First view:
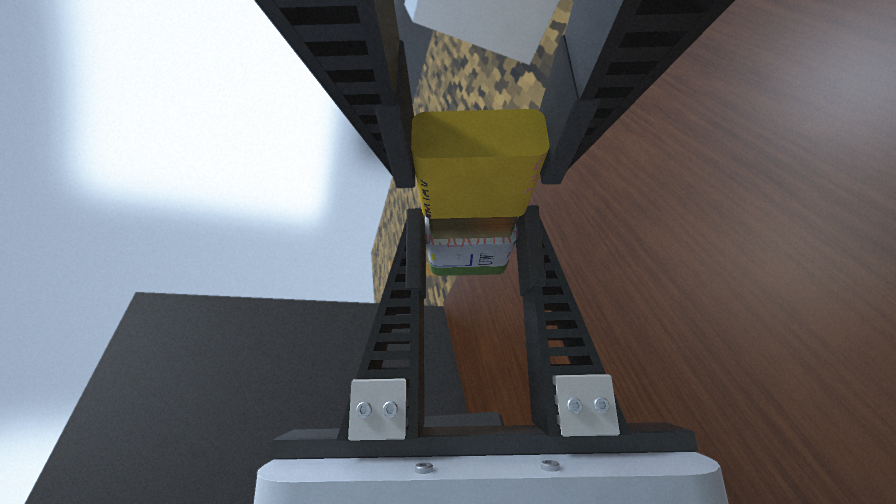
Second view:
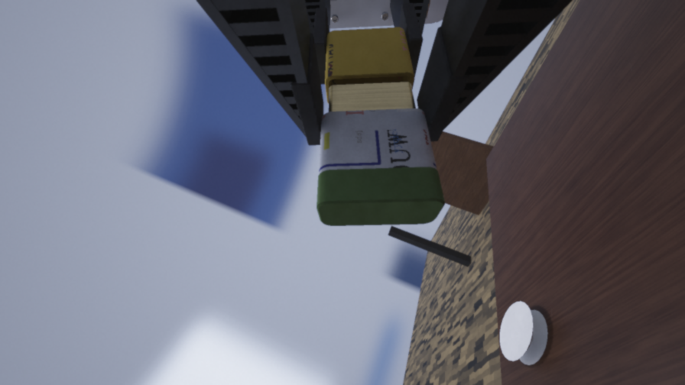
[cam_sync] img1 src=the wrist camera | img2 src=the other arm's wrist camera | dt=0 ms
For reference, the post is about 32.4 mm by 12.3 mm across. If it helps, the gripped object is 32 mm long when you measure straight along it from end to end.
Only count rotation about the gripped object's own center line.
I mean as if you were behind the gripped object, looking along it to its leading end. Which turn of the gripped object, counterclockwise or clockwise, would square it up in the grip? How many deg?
0 deg
